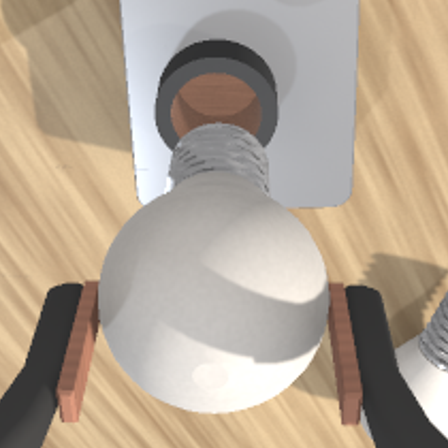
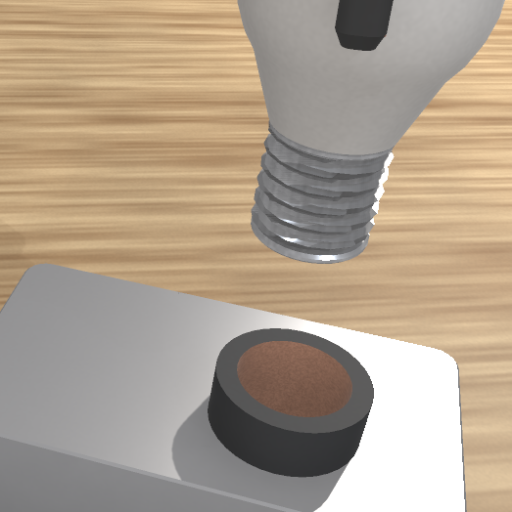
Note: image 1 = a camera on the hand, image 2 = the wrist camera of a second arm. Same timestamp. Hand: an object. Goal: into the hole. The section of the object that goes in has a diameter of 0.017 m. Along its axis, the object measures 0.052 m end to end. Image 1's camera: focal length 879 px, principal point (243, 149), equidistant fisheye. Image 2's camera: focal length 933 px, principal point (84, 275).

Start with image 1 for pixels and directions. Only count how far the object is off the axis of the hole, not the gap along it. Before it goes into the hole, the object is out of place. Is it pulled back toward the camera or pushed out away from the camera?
Pulled back

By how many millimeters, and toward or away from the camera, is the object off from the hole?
3 mm toward the camera.

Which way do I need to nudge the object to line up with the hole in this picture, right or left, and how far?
Left, 1 mm
